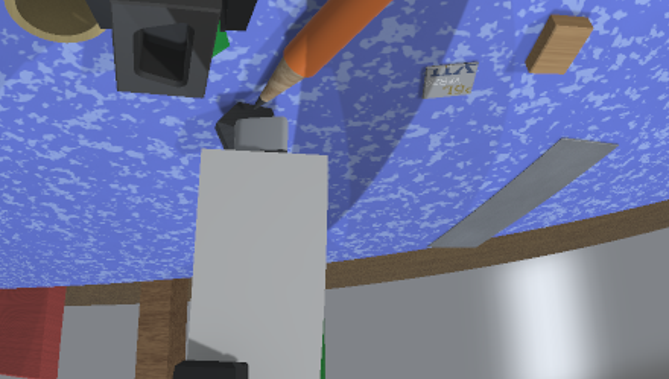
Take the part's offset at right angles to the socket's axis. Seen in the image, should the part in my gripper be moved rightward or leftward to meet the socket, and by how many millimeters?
Leftward, 16.4 mm

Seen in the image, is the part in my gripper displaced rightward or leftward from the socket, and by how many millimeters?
Rightward, 16.4 mm

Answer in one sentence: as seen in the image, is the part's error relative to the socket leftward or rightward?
Its error is rightward.

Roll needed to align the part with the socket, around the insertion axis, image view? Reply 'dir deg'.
cw 7.7

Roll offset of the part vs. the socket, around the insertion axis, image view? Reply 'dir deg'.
ccw 7.7

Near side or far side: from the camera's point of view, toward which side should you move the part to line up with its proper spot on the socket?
Near side

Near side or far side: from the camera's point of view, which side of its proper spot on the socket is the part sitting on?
Far side

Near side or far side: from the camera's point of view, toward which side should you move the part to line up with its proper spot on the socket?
Near side

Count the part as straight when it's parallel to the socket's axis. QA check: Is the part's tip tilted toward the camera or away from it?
The tip is tilted 10.0° toward the camera.

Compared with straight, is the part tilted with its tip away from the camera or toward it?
It's tilted with its tip toward the camera.
